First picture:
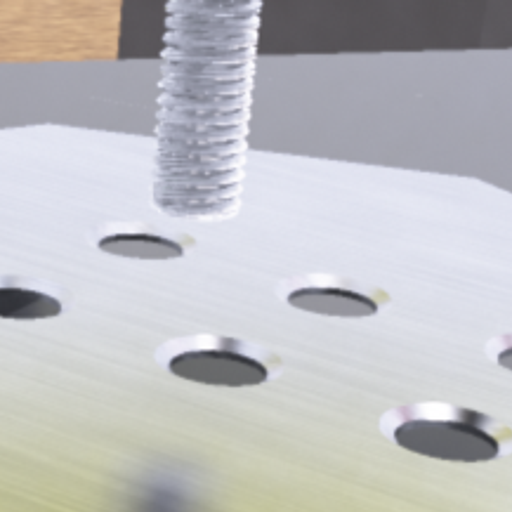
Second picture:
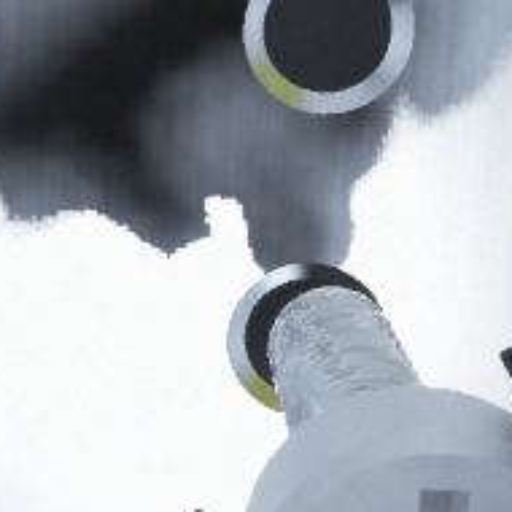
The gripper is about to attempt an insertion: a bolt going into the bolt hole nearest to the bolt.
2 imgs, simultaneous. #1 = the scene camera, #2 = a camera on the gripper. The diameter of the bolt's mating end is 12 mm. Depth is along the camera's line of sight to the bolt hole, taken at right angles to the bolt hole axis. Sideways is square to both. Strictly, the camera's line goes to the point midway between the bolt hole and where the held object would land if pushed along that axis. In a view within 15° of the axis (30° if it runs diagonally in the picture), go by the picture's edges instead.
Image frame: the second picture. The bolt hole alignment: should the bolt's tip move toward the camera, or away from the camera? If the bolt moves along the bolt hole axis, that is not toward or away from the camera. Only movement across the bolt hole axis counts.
away
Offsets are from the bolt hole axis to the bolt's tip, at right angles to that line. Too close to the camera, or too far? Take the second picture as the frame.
Too close.
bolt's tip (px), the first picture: [194, 207]
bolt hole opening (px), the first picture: [219, 360]
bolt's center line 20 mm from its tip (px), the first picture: [209, 52]
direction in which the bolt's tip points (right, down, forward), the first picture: [-0.07, 0.87, 0.48]
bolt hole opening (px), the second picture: [307, 340]
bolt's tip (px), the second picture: [330, 344]
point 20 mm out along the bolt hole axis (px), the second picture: [330, 404]
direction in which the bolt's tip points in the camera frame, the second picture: [0.06, -0.23, 0.97]
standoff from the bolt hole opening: 19.8 mm
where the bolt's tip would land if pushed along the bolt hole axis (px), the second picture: [306, 288]
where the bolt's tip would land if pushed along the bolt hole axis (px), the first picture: [180, 349]
